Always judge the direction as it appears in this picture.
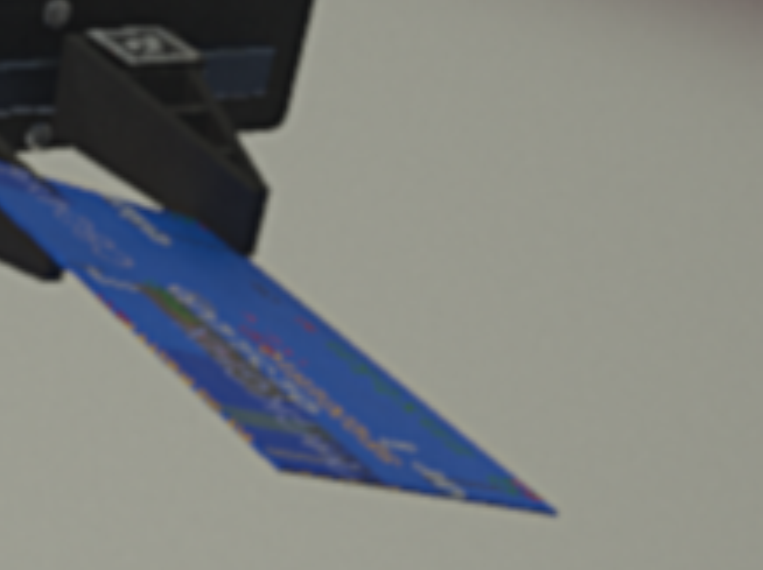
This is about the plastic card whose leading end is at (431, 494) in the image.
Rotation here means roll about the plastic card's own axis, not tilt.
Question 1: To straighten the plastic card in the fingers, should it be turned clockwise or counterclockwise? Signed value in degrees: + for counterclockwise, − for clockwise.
18.8
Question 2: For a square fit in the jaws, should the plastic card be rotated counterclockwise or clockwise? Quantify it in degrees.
counterclockwise, 18.8°
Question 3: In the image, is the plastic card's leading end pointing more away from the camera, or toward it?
toward
